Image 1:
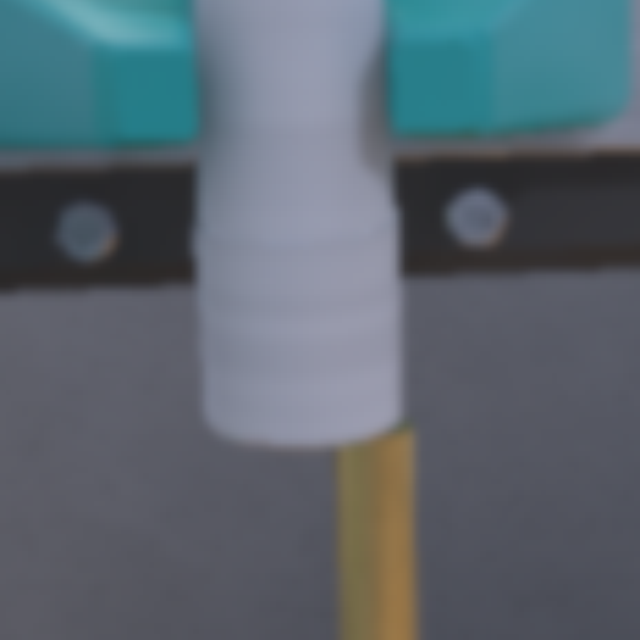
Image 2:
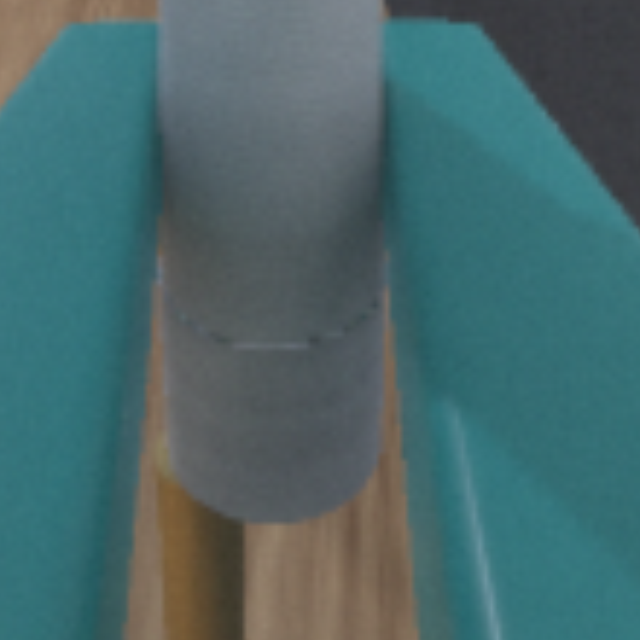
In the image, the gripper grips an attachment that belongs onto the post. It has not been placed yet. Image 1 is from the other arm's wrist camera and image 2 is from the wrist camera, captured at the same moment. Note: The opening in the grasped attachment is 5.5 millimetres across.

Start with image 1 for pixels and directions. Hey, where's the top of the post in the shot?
(373, 426)
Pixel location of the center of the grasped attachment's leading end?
(303, 418)
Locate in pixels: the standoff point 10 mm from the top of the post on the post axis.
(369, 269)
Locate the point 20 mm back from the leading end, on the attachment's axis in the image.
(292, 94)
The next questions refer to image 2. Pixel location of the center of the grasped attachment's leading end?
(274, 440)
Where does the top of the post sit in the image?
(197, 451)
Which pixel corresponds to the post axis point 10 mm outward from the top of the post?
(192, 320)
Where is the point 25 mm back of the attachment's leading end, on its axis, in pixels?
(271, 73)
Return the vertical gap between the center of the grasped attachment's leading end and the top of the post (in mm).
0.7 mm
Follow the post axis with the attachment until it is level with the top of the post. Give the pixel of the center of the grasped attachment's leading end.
(274, 448)
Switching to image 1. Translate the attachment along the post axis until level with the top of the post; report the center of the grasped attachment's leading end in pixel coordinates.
(304, 429)
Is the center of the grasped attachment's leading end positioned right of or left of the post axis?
left
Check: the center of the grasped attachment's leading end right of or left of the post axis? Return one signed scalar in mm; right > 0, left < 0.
-4.4
